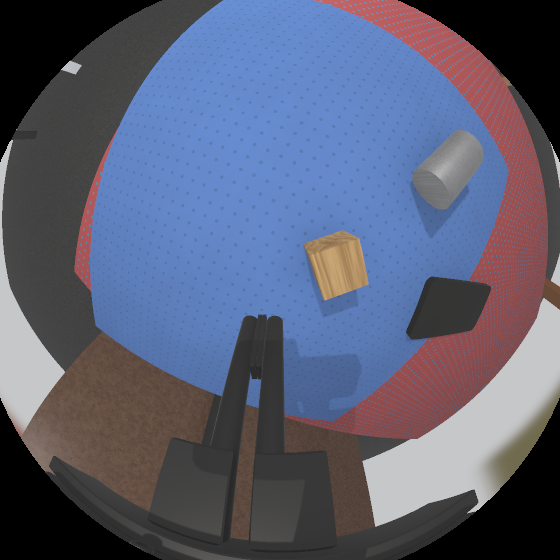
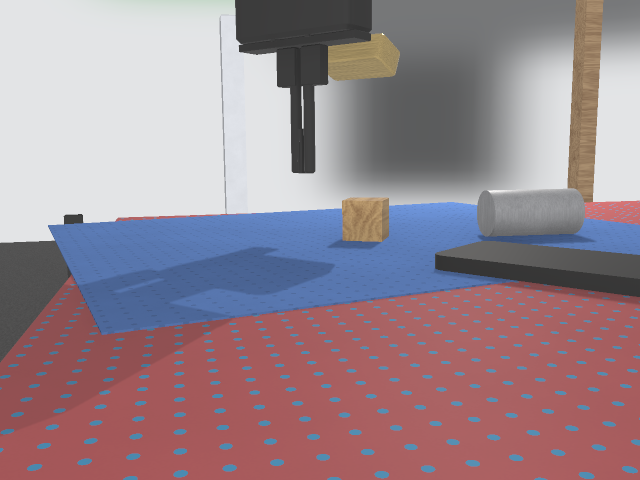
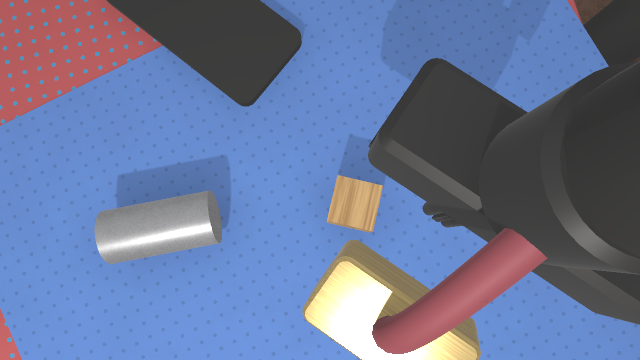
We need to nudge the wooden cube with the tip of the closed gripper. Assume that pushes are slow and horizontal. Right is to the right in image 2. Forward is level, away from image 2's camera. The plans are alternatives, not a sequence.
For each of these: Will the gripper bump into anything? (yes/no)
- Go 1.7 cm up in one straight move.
no
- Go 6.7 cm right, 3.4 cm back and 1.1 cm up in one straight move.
no
